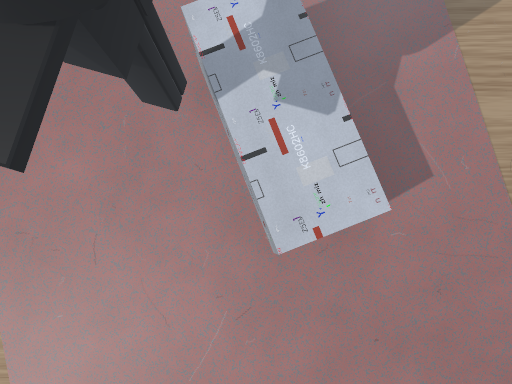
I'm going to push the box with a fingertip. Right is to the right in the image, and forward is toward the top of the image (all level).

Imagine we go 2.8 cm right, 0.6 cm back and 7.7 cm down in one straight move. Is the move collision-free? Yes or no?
No
